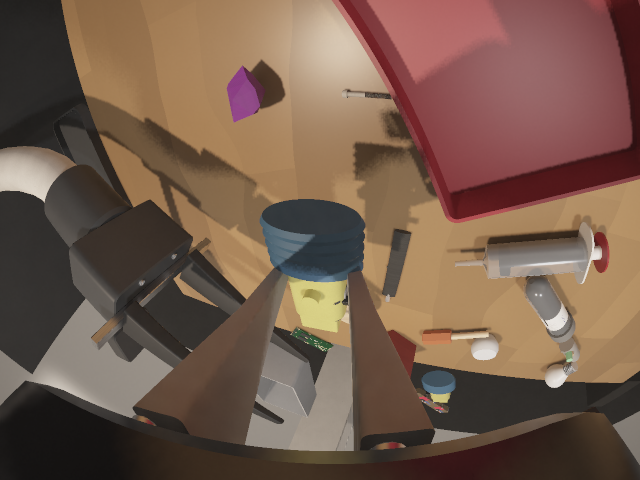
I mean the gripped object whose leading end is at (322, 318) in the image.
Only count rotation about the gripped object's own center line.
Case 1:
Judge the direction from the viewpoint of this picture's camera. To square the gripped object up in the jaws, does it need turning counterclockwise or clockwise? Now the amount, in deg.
13.3° counterclockwise
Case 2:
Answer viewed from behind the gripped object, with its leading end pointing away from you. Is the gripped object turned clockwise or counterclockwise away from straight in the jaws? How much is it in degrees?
13.3° clockwise
